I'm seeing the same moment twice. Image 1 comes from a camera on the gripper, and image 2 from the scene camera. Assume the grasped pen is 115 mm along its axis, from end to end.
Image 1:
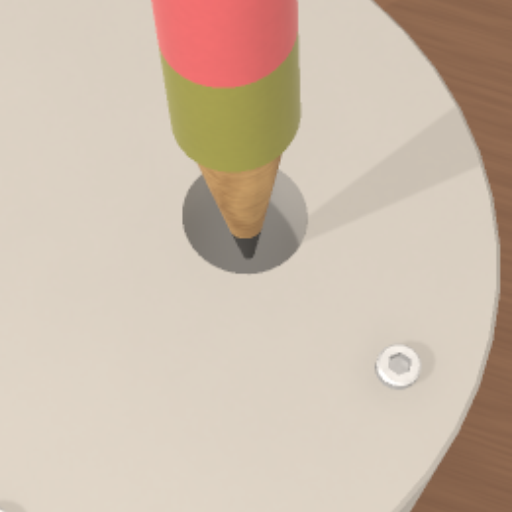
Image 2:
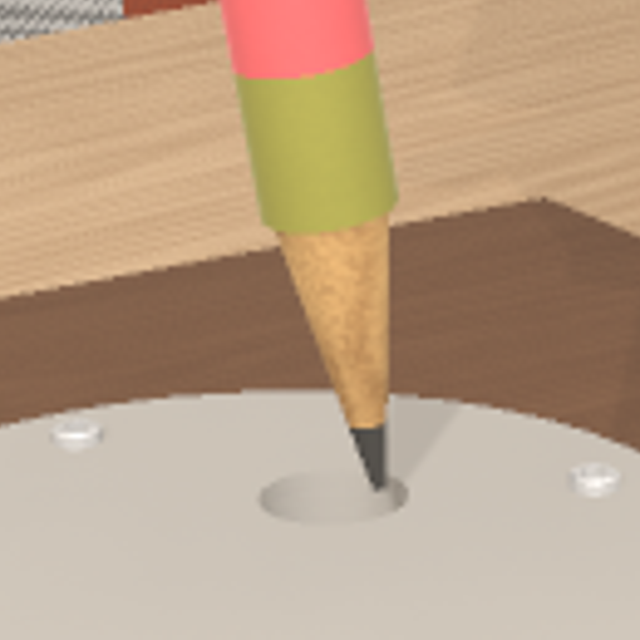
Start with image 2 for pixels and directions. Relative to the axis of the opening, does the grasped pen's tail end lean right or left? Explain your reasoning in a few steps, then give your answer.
Leading end at (379, 488)
30 mm back along its center line: (316, 131)
If it were straight, that would be at (365, 120)
The difference has a component of 49.5 px left
At about 13.29 px/mm, that's 49.5 / 13.29 = 3.7 mm
Its tail end leans asin(3.7 / 30) = 7° that way, so its leading end points right
So: left
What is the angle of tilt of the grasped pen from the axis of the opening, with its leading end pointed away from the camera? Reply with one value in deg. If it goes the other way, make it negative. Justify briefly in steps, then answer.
If it were straight, the grasped pen would be seen about 69° from end-on
It's seen about 65° from end-on
Its tail end leans 69 - 65 = 4° closer to the camera, so its leading end points farther from the camera
So: 4
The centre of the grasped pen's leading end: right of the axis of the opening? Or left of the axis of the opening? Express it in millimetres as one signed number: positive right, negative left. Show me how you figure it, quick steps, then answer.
Leading end at (379, 488), opening at (333, 496)
Gap along the axis ≈ 1.8 mm
Pushed straight in, it lands at (380, 509)
Its miss has a component of 45.7 px right
Scale that way ≈ 12.47 px/mm
Offset = 45.7 / 12.47 = 3.7 mm
So: 3.7
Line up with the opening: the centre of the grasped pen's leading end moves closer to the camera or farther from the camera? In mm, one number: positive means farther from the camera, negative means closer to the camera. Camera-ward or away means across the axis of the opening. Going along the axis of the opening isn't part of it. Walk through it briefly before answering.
Image 2: leading end at (379, 488), opening at (333, 496)
Image 1: leading end at (248, 254), opening at (244, 216)
Let g be the gap along the axis, d the offset away from image 2's camera, and s the offset to the right in image 2
s ≈ 3.7 mm
In image 2 it looks 0.5 mm out along the axis: 0.93 g + 0.37 d = 0.5
In image 1 it looks 1.0 mm across the axis (right is positive): 0.6 d + 0.8 s = 1.0
Solving: g = 1.8 mm, d = -3.3 mm
So: 3.3
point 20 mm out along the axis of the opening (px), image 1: (264, 109)
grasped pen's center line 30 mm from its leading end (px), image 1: (231, 72)
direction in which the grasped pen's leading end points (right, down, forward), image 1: [0.12, 0.33, 0.94]
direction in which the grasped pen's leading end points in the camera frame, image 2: [0.12, 0.89, 0.43]
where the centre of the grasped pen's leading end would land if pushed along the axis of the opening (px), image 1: (246, 262)
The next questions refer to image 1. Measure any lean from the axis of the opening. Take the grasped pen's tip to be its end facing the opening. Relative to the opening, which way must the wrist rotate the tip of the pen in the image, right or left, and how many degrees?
Left, 8 degrees
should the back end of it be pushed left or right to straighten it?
right
